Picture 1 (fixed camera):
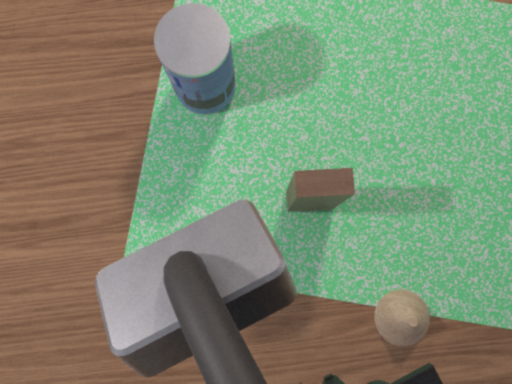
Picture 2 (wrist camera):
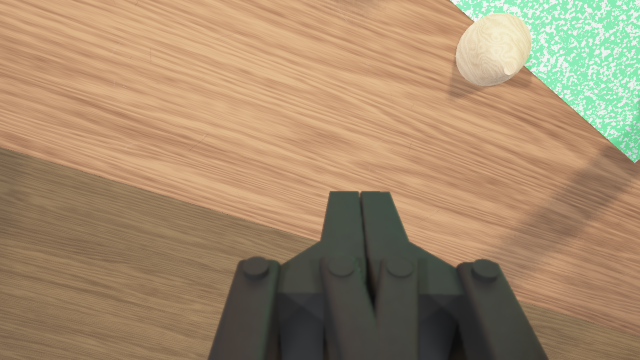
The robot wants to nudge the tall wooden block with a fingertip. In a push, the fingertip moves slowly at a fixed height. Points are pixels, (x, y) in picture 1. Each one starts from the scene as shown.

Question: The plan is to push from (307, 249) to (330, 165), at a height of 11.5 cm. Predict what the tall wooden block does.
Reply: It starts to tip over.

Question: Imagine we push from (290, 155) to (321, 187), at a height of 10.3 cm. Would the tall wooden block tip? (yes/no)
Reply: yes
